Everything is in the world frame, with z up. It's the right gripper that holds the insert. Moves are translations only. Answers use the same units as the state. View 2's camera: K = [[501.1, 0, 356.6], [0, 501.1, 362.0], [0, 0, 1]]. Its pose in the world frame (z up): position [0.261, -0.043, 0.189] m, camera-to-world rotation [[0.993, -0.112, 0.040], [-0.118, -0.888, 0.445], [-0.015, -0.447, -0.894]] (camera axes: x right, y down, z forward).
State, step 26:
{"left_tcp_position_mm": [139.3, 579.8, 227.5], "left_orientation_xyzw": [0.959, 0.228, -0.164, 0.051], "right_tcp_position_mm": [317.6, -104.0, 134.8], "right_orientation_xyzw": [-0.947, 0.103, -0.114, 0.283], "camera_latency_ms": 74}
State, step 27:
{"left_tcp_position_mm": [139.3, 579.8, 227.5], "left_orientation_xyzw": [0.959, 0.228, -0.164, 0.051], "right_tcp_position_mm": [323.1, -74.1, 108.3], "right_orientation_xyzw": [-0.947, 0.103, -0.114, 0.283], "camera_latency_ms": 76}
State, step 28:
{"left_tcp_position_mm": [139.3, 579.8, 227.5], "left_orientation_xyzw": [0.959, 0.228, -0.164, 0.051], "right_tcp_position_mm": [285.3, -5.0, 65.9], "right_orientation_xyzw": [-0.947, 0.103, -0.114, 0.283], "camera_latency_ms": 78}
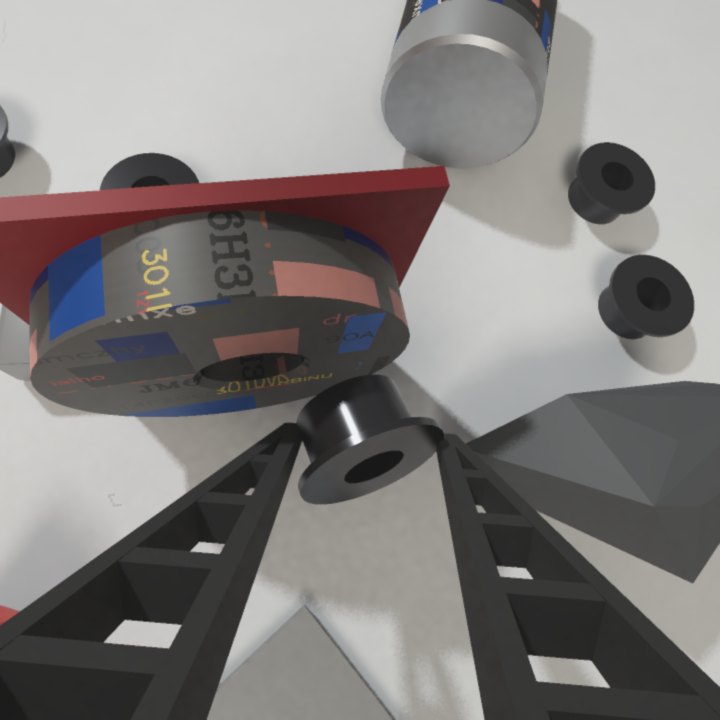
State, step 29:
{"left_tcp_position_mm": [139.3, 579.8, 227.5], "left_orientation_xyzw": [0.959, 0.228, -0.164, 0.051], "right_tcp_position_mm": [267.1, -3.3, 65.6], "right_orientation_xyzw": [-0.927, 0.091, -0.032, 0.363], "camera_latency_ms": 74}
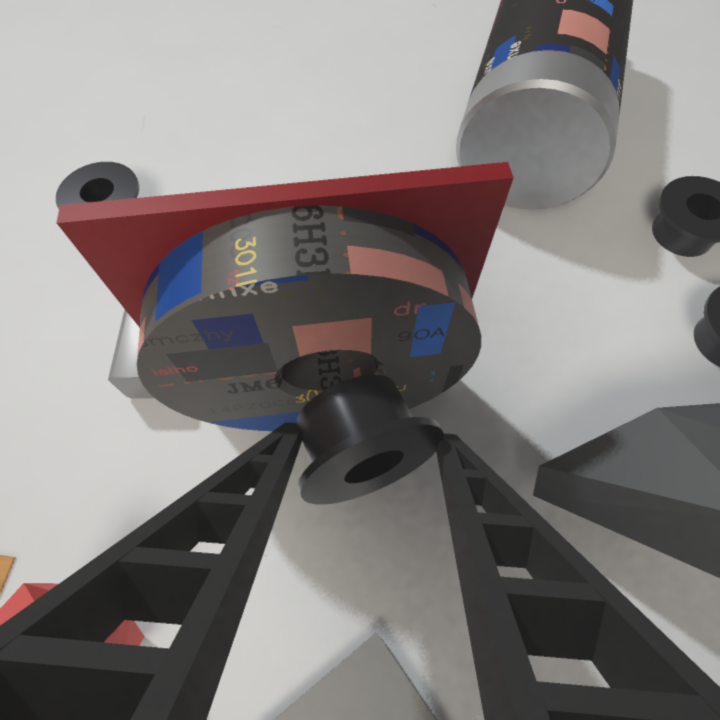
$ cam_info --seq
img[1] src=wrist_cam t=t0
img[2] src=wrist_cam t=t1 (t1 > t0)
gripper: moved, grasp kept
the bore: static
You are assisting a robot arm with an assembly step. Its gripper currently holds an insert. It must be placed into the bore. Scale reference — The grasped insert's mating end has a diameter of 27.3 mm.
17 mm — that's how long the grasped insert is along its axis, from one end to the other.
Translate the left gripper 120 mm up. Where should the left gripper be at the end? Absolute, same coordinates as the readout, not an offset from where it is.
[139.3, 579.8, 347.5]
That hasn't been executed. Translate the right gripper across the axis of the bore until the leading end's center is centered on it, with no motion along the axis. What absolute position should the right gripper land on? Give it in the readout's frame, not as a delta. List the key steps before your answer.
Now at [267.1, -3.3, 65.6]
Move by [-3.6, 0.0, -13.1]
x: 267.1 - 3.6 = 263.5
y: -3.3 + 0.0 = -3.3
z: 65.6 - 13.1 = 52.5
=> [263.5, -3.3, 52.5]
